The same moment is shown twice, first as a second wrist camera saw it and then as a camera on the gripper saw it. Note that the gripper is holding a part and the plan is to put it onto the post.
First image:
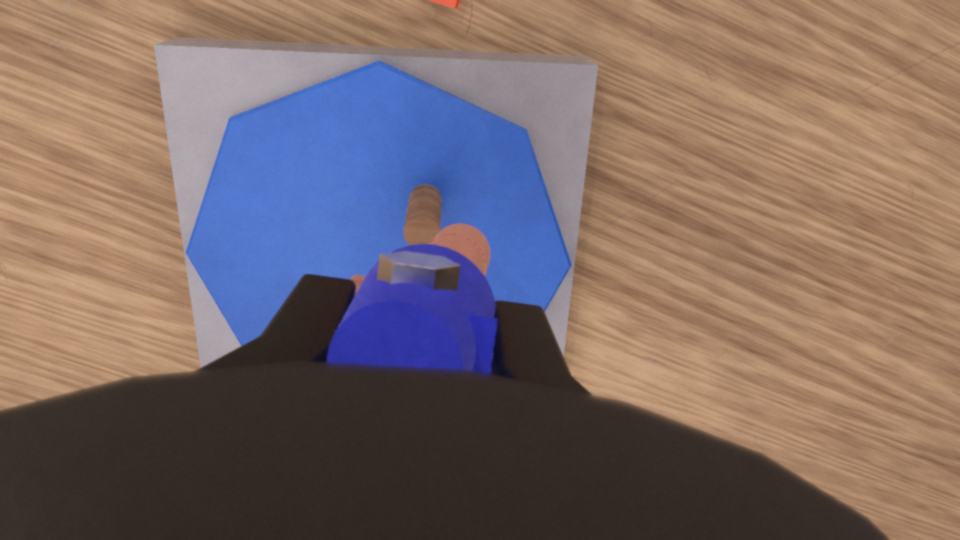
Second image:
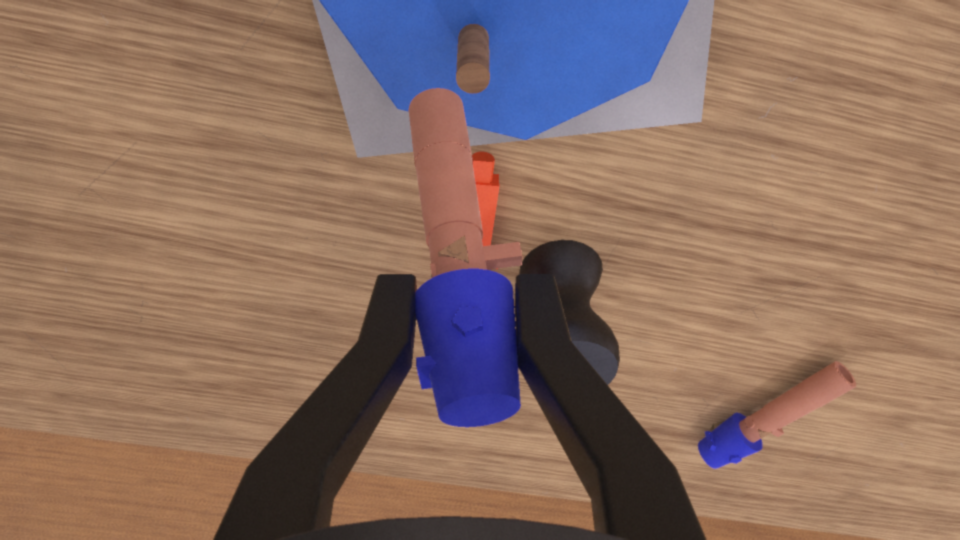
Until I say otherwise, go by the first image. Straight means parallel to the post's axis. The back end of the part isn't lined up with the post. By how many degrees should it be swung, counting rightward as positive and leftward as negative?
+6°

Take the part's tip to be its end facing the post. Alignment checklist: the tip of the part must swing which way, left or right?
left

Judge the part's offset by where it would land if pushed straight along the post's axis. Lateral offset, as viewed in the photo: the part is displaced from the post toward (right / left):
Right

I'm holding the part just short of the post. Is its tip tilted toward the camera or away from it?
Away from the camera.

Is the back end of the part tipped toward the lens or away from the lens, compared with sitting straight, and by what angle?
Toward the lens, 14°

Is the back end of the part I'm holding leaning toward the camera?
Yes.

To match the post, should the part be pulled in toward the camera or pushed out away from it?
Pushed out

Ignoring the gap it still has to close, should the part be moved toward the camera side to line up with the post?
No

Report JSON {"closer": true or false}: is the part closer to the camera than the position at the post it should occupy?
{"closer": true}
